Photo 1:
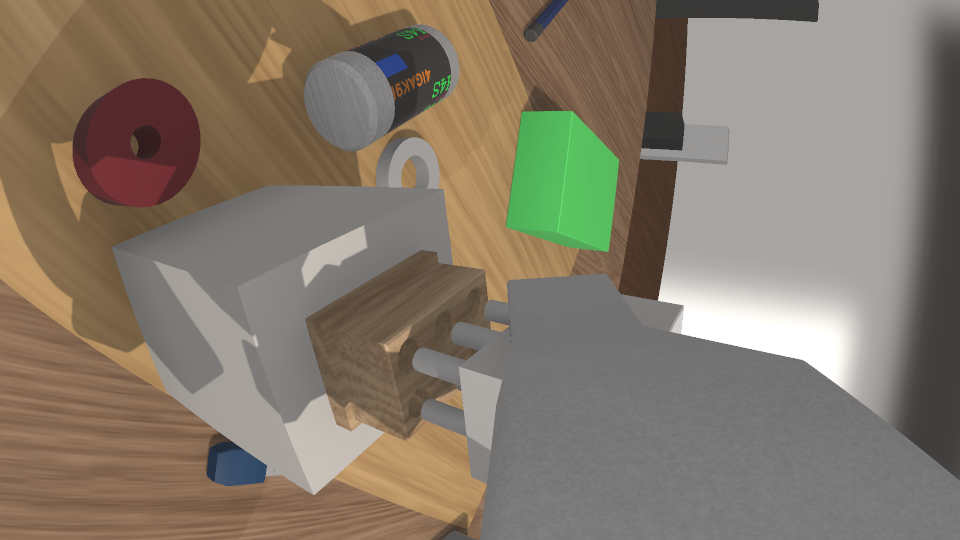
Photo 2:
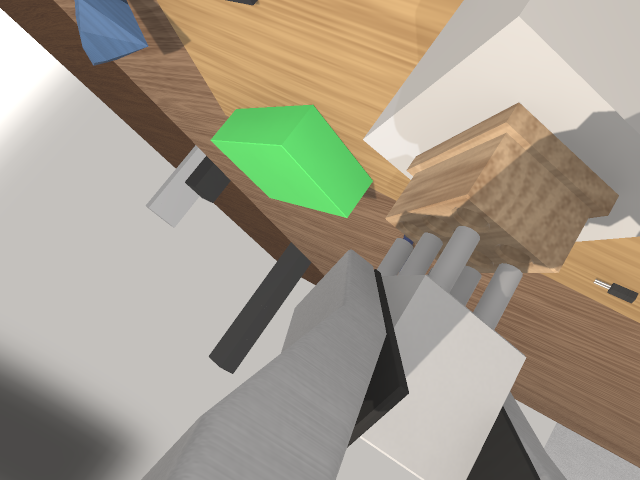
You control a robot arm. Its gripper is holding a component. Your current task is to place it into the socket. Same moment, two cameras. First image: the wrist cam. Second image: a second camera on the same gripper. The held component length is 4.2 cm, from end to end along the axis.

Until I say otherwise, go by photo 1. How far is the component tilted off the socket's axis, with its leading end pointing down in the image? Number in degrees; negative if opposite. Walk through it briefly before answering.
Leading end at [460, 357]
10 mm back along its center line: [500, 369]
If it were straight, that would be at [501, 367]
The difference has a component of 1.7 px down in the image
At about 4.9 px/mm, that's 1.7 / 4.9 = 0.3 mm
Its back end leans asin(0.3 / 10) = 2° that way, so its leading end points up in the image
Answer: -2
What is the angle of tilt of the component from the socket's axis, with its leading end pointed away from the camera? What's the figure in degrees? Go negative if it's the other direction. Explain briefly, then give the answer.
If it were straight, the component would be seen about 59° from end-on
It's seen about 57° from end-on
Its back end leans 59 - 57 = 2° towards the camera, so its leading end points away from the camera
Answer: 2
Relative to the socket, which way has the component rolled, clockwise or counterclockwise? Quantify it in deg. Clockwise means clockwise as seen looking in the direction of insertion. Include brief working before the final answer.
Across its leading end, its midline runs from [457, 325] to [463, 386]
Matched to the socket, that would run from [456, 326] to [464, 386]
So it's rolled about 2° clockwise
Answer: 2° clockwise
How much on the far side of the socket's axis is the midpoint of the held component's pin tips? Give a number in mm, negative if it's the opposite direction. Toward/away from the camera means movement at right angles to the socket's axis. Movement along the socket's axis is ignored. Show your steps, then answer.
Photo 1: leading end at [460, 357], socket at [449, 351]
Photo 2: leading end at [452, 255], socket at [457, 242]
Let g be the gap along the axis, d the offset away from photo 1's camera, and s the offset downward in photo 1
s ≈ 0.6 mm
In photo 1 it looks 2.7 mm out along the axis: 0.85 g + 0.53 d = 2.7
In photo 2 it looks 0.5 mm across the axis (right is positive): -0.9 d - 0.44 s = 0.5
Solving: g = 3.7 mm, d = -0.8 mm
Answer: -0.8
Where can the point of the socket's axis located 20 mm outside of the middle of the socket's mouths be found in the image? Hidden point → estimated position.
[531, 371]
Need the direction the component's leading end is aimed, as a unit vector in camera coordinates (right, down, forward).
[-0.82, -0.15, 0.56]
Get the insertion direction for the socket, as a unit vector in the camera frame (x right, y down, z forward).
[-0.85, -0.12, 0.52]
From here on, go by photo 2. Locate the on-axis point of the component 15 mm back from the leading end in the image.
[419, 312]
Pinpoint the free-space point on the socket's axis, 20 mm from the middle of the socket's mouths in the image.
[411, 316]
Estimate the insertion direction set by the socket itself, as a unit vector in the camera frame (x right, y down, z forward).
[0.56, -0.80, 0.22]
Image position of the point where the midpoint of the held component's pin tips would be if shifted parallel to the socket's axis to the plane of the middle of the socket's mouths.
[460, 242]
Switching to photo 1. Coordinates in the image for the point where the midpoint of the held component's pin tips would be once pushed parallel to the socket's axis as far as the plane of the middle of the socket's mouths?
[446, 353]
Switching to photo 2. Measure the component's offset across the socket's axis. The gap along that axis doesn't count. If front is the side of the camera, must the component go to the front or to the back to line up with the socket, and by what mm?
To the back, 0.9 mm.
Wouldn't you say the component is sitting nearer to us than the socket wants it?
Yes
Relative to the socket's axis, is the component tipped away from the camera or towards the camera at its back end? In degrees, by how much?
3° towards
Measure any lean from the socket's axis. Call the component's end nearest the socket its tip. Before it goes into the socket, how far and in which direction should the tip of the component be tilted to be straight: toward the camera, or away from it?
3° toward the camera
